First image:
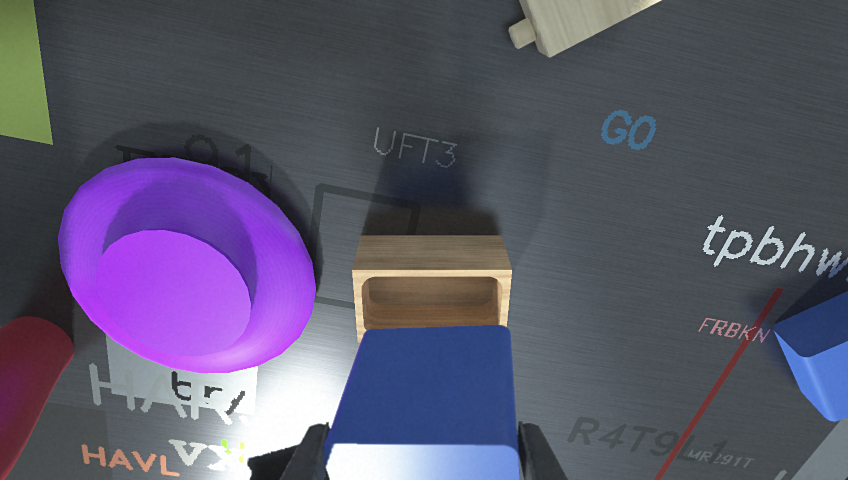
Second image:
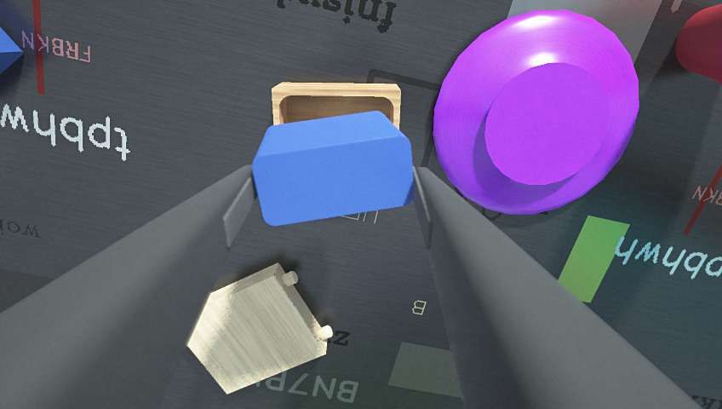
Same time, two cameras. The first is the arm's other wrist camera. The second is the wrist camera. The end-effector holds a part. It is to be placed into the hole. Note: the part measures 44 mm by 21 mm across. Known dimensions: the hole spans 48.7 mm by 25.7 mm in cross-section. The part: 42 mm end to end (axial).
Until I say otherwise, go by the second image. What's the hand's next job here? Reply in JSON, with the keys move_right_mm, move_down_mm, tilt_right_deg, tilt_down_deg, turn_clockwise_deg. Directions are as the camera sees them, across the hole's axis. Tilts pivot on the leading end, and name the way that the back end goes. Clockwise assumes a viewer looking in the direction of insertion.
{"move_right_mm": 1.5, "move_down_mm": -1.8, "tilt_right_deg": -7, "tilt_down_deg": 0, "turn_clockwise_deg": 8}
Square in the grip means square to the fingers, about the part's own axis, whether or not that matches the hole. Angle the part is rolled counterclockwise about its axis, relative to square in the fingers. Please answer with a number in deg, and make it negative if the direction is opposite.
+8
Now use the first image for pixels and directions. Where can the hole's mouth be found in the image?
(431, 307)
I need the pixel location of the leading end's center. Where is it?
(438, 354)
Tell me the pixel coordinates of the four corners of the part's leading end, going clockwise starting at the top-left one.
(361, 329), (510, 324), (513, 380), (373, 382)
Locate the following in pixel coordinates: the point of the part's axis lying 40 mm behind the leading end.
(422, 470)
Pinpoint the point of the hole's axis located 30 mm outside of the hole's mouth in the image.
(433, 366)
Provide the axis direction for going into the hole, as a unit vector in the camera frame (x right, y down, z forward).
[0.00, -0.46, 0.89]
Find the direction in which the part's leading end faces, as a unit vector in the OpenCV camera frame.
[0.12, -0.46, 0.88]
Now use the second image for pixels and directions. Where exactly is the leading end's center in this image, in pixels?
(329, 146)
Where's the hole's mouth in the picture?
(336, 126)
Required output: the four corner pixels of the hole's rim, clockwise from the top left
(278, 95), (394, 96), (392, 156), (281, 155)
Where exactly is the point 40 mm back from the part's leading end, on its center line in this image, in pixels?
(335, 180)
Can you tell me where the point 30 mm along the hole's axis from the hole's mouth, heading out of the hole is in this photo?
(332, 143)
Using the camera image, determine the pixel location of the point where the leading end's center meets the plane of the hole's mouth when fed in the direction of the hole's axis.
(333, 130)
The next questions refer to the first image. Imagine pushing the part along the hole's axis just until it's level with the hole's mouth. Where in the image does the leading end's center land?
(436, 303)
